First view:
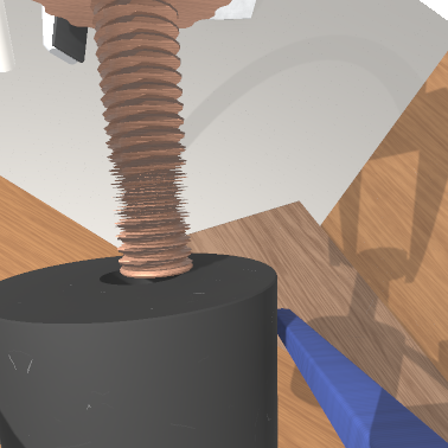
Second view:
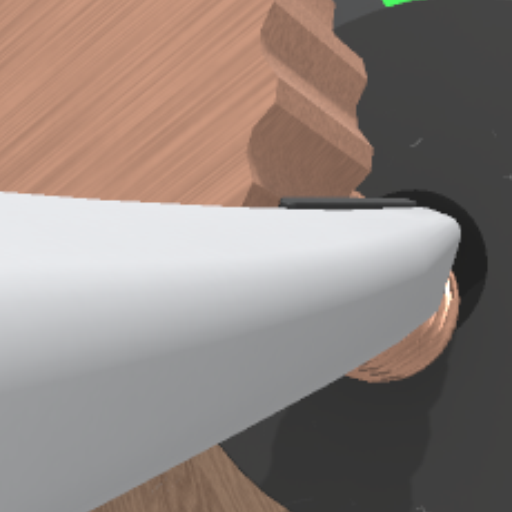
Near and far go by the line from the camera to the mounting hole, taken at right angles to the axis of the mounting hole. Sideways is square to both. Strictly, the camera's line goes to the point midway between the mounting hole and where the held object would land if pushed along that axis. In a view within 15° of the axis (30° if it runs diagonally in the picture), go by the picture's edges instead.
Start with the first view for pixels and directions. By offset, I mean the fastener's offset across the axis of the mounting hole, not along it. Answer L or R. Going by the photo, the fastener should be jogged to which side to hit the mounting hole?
L
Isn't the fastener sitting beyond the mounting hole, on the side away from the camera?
Yes
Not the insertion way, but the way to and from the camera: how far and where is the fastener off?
4 mm too far from the camera
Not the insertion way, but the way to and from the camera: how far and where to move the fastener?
4 mm closer to the camera
